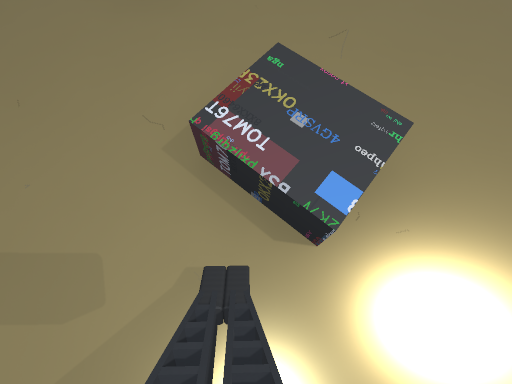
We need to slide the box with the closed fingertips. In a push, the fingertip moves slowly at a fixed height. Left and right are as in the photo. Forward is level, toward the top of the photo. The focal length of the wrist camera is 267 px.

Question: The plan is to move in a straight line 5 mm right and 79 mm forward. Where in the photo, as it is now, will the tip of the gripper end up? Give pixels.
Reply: (241, 126)

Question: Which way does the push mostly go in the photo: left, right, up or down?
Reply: up

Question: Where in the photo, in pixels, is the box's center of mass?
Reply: (296, 140)

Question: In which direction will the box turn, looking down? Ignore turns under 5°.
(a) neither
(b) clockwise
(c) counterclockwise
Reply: b
